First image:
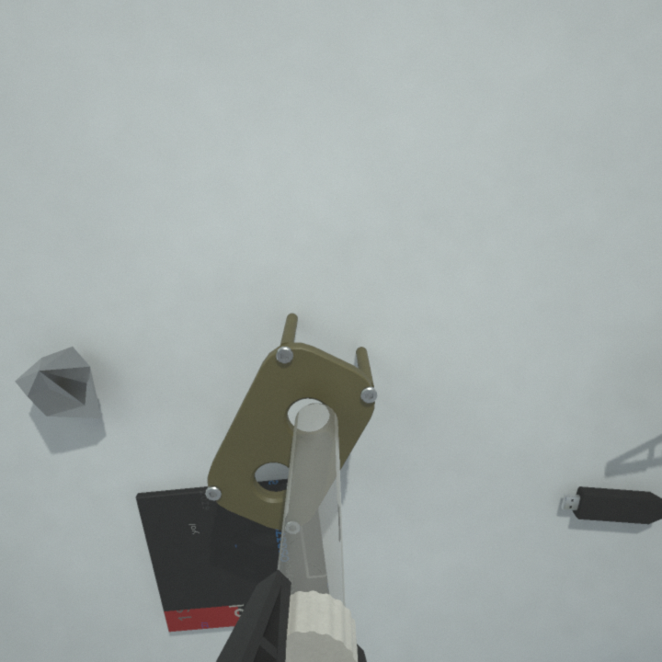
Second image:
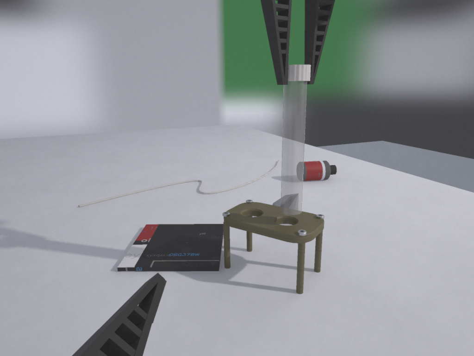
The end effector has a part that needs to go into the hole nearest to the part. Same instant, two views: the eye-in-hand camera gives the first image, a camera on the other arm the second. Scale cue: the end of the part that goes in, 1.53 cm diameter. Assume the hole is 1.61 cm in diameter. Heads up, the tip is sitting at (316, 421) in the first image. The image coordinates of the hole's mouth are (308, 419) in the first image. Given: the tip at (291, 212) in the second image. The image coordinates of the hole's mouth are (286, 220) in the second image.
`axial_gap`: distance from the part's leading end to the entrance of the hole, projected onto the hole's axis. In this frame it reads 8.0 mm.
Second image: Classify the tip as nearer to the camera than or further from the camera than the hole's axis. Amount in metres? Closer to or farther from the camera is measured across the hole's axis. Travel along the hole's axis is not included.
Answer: 0.003 m nearer

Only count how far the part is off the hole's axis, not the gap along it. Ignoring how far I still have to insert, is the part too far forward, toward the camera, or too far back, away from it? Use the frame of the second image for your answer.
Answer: It's too far forward.

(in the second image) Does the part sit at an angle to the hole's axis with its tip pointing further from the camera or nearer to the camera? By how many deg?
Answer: 0°

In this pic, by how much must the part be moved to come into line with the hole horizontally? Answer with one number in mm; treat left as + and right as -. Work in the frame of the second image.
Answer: +3 mm
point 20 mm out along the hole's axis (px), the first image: (306, 446)
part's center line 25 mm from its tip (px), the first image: (315, 457)
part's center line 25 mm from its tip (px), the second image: (292, 179)
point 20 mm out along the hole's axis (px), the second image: (286, 195)
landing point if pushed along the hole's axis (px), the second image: (290, 222)
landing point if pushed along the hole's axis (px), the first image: (316, 411)
